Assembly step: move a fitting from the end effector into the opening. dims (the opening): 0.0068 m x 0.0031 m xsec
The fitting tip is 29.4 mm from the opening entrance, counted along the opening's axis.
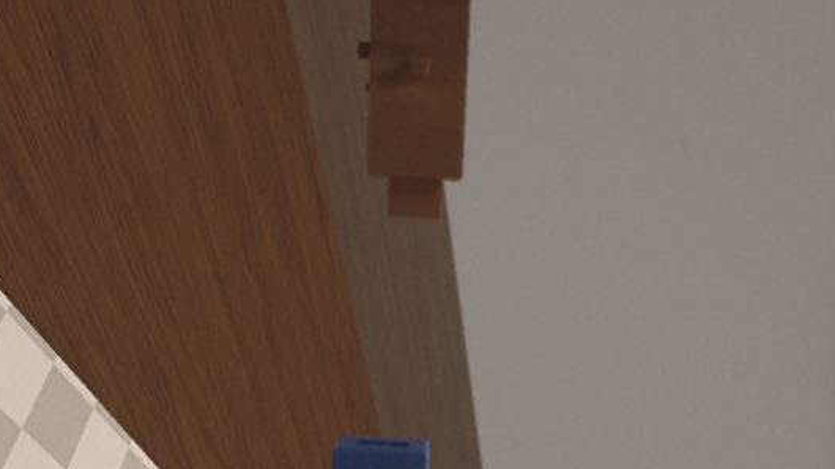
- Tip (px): x=413, y=217
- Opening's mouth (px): x=382, y=443
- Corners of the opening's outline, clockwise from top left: x=358, y=439, x=409, y=442, x=407, y=447, x=355, y=444
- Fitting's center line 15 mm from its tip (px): x=417, y=92
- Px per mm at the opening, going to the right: 7.6
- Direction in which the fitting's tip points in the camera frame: [-0.05, 0.98, 0.20]
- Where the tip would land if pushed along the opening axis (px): x=402, y=444
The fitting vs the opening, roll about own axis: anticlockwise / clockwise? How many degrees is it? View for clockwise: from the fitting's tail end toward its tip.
3.7 degrees anticlockwise
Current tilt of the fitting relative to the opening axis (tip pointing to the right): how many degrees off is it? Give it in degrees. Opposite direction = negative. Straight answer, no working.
0.6
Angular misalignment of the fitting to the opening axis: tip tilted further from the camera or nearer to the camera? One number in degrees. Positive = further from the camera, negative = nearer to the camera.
0.4
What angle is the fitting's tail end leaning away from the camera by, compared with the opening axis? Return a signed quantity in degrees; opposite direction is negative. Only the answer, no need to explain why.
-0.4
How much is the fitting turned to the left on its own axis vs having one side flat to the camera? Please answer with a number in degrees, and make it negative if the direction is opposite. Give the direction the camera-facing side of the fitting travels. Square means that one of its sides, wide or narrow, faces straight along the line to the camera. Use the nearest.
-0.7
